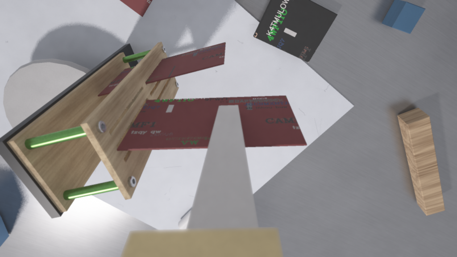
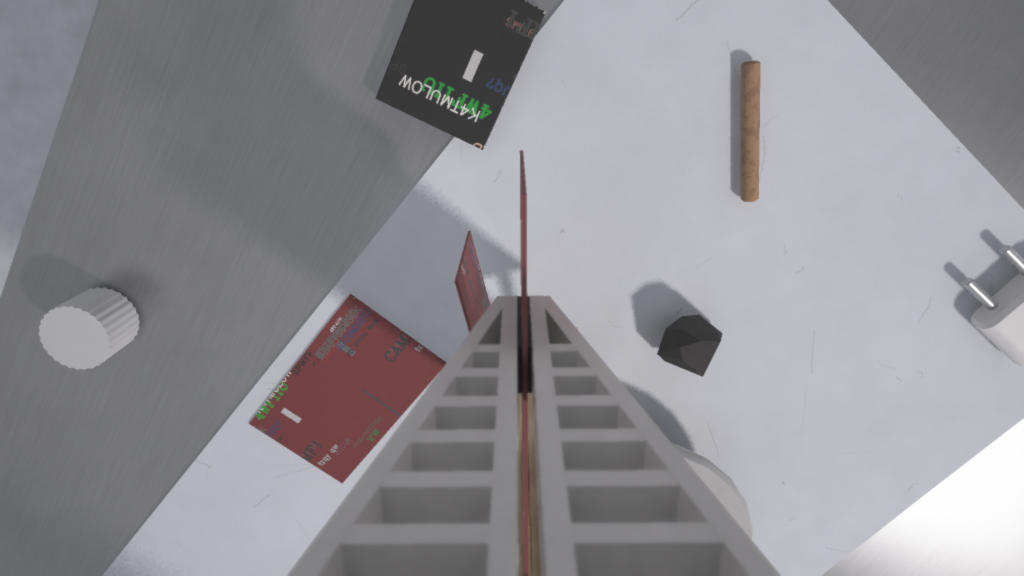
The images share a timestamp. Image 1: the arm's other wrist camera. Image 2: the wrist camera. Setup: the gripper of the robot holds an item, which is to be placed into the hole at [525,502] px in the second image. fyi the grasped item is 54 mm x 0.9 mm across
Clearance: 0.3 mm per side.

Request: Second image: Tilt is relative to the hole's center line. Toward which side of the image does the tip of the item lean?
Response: Left
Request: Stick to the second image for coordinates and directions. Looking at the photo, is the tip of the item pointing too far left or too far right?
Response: It's pointing too far left.
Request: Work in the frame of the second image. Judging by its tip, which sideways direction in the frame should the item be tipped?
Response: Right
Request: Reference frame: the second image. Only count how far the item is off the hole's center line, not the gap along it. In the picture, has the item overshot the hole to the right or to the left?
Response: It has overshot to the left.
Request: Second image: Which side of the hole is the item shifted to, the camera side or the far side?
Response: The camera side, 3.1 mm.
